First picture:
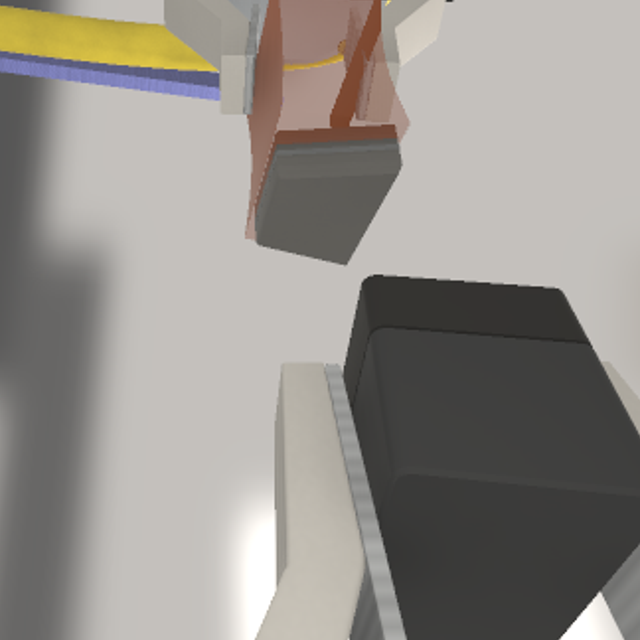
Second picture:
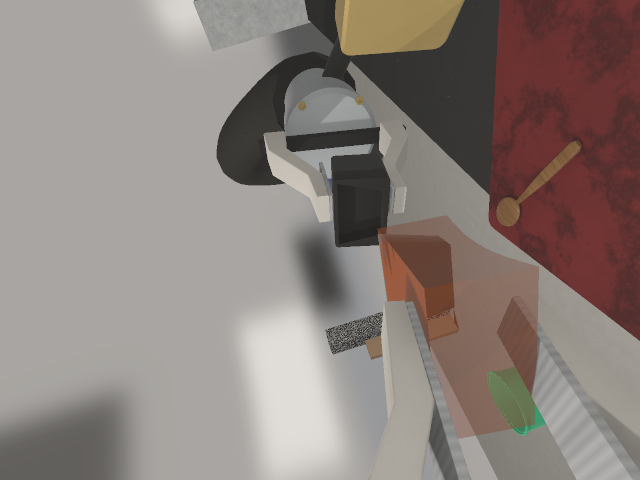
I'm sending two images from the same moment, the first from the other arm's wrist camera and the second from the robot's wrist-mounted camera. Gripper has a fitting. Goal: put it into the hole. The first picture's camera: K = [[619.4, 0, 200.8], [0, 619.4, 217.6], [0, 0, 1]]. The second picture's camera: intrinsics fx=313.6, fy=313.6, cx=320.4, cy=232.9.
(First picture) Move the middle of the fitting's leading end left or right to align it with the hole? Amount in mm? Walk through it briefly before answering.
Leading end at [319, 219], hole at [431, 378]
Gap along the axis ≈ 33.2 mm
Pushed straight in, it lands at [331, 371]
Its miss has a component of 98.3 px left
Scale that way ≈ 8.16 px/mm
Offset = 98.3 / 8.16 = 12.0 mm
So: right, 12.0 mm
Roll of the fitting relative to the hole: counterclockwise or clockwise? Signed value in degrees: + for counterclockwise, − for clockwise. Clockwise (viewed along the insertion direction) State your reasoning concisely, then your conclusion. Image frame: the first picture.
Across its leading end, its midline runs from [268, 214] to [369, 224]
Matched to the hole, that would run from [267, 218] to [371, 221]
So it's rolled about 7° counterclockwise
So: 7
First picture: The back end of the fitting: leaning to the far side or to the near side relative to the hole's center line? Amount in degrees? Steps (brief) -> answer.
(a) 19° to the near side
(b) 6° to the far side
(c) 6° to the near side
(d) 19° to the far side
Leading end at [319, 219]
30 mm back along its center line: [309, 96]
If it were straight, that would be at [312, 136]
The difference has a component of 43.3 px to the near side
At about 4.42 px/mm, that's 43.3 / 4.42 = 9.8 mm
Its back end leans asin(9.8 / 30) = 19° that way, so its leading end points to the far side
So: a
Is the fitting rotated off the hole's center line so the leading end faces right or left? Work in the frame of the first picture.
left
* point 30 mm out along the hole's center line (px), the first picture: [396, 234]
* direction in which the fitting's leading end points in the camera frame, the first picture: [-0.05, 0.81, -0.58]
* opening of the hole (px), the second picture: [360, 215]
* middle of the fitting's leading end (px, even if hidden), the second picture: [410, 269]
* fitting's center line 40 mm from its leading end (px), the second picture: [474, 350]
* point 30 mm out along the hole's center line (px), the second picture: [371, 264]
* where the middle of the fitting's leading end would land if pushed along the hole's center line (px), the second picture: [391, 213]
